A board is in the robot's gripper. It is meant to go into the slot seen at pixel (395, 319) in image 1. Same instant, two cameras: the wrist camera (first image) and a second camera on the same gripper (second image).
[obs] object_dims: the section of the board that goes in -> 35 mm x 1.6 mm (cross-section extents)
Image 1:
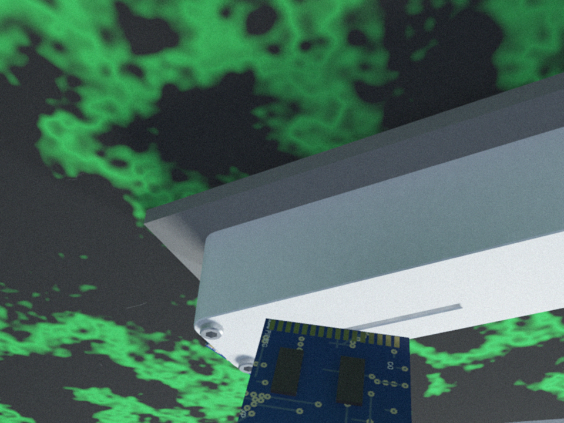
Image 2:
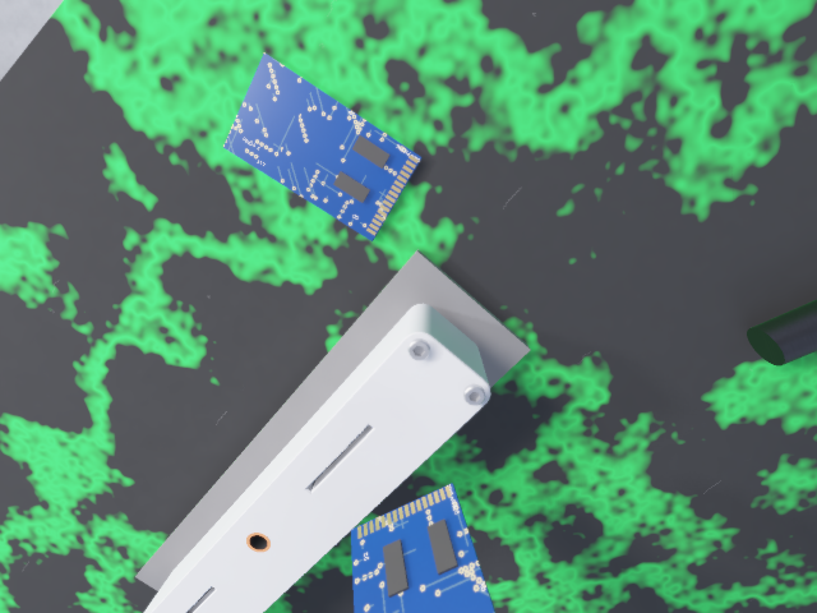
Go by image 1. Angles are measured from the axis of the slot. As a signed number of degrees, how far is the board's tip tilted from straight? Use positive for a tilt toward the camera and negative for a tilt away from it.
-17°

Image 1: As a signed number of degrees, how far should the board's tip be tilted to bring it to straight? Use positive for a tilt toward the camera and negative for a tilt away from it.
+17°

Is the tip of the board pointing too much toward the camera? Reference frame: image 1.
No

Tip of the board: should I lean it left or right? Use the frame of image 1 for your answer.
Left.

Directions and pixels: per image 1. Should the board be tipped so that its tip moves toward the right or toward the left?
Its tip should move toward the left.

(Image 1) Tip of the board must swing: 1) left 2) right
1

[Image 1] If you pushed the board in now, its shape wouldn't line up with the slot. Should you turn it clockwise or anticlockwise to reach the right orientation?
Turn it anticlockwise.

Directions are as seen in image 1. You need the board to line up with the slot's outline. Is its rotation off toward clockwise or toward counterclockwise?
It's off toward clockwise.

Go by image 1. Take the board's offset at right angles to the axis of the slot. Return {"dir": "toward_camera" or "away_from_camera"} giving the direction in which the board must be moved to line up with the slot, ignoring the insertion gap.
{"dir": "away_from_camera"}

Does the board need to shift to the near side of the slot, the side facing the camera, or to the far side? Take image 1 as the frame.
far

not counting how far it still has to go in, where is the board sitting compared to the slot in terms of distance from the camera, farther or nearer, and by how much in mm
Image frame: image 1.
nearer, 17.8 mm

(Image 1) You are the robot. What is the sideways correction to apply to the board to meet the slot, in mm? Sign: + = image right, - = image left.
+15.5 mm

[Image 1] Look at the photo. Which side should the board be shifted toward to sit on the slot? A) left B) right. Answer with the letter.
B
